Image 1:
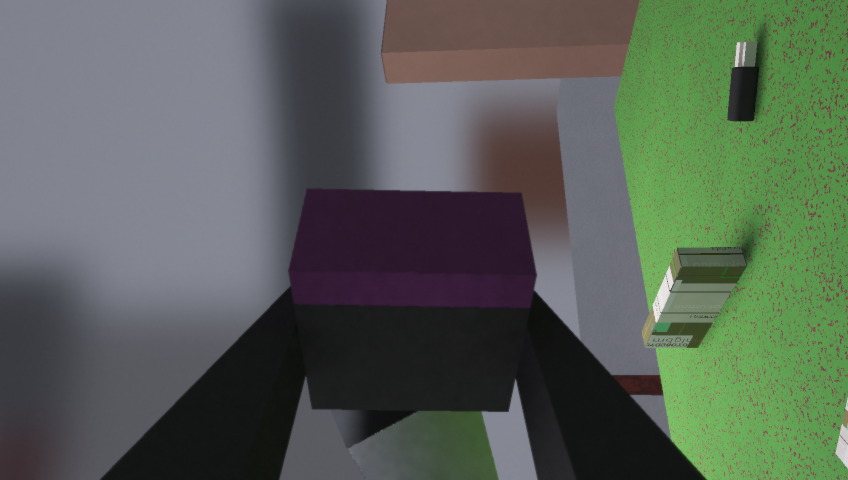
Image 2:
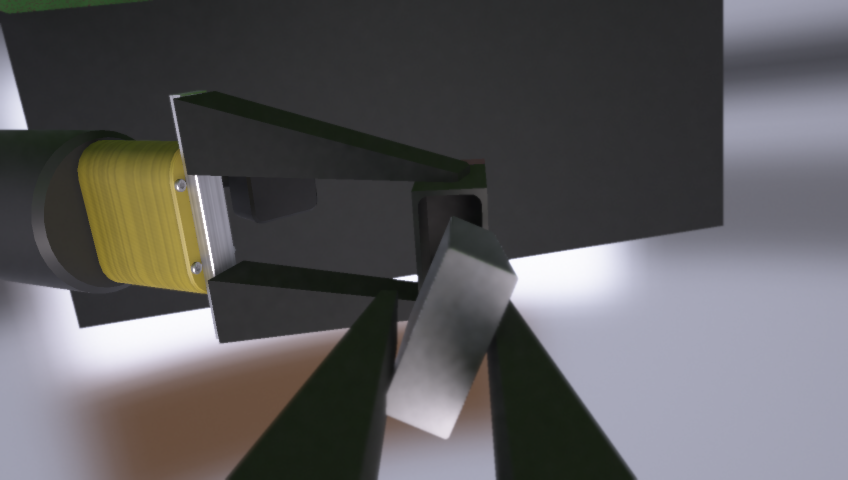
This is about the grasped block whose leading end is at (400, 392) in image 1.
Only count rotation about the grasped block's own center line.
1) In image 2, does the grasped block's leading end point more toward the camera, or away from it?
Away

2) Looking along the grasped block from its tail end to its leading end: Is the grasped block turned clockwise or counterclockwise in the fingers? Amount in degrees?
21 degrees clockwise

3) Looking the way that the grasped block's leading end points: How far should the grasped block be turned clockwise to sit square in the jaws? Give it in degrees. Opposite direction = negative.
-21

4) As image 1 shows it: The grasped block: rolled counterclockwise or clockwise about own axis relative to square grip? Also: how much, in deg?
21 degrees counterclockwise

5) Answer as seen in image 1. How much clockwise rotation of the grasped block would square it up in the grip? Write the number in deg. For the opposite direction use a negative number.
21

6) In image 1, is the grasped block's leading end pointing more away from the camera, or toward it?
Toward
